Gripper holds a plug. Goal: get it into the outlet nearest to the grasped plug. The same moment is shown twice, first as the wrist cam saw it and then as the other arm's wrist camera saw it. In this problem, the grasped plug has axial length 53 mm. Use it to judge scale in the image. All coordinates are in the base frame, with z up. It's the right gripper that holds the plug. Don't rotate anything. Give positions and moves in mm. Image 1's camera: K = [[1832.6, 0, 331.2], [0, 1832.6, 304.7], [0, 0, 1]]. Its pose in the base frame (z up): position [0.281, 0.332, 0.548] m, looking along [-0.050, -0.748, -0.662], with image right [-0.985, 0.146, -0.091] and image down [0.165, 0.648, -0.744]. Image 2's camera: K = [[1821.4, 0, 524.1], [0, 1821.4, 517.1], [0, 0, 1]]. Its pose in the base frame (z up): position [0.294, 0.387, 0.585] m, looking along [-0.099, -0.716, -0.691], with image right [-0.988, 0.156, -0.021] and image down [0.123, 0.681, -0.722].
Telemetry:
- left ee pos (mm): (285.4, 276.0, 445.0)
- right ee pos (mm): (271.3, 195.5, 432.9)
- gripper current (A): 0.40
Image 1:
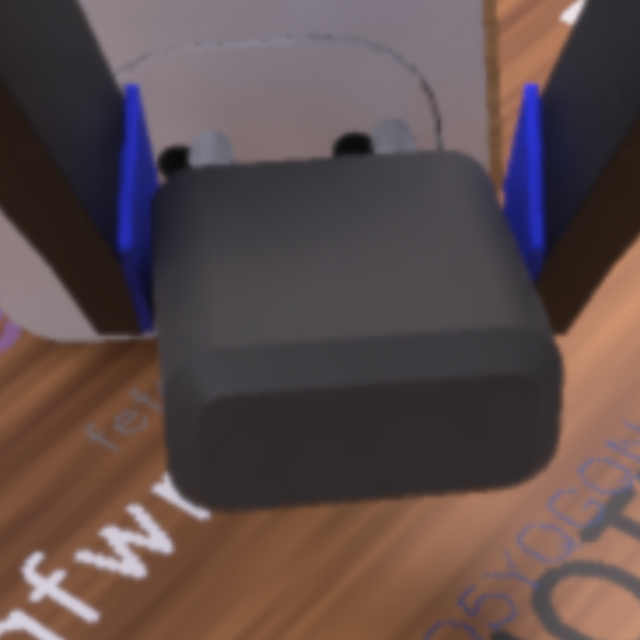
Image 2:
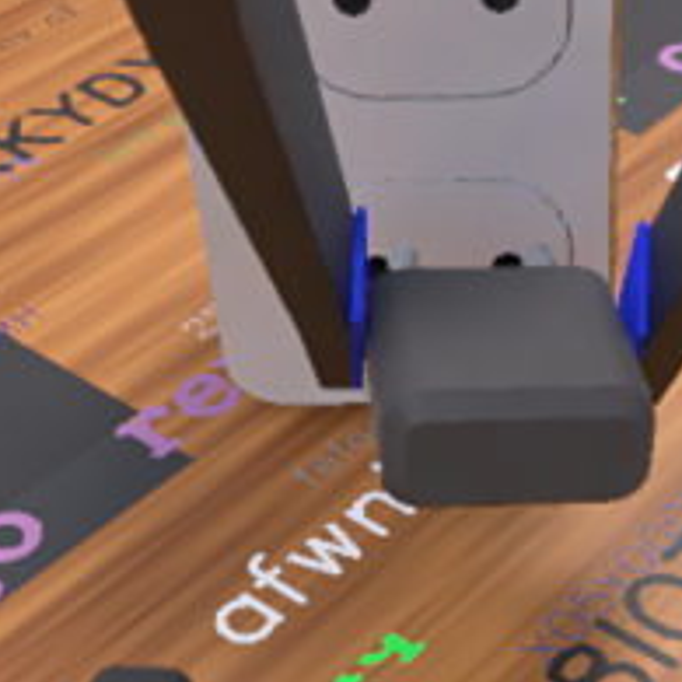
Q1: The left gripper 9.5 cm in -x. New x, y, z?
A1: (190.4, 276.0, 445.0)
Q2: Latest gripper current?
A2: 0.40 A
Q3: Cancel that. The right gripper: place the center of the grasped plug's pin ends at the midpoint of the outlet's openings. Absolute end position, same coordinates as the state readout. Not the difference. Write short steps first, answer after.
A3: Now at (271.3, 195.5, 432.9)
Move by (3.6, -3.7, -4.3)
x: 271.3 + 3.6 = 274.9
y: 195.5 - 3.7 = 191.8
z: 432.9 - 4.3 = 428.6
=> (274.9, 191.8, 428.6)
